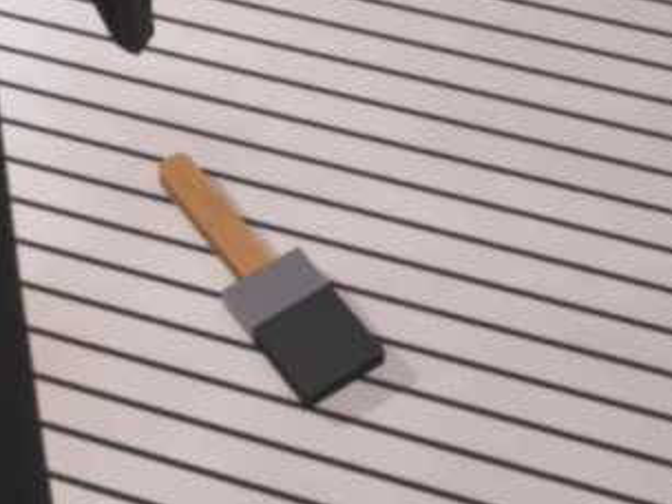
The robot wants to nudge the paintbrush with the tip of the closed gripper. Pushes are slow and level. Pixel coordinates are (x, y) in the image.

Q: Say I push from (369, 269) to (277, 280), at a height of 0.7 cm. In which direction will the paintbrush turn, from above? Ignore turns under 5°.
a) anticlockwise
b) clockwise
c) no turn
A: c
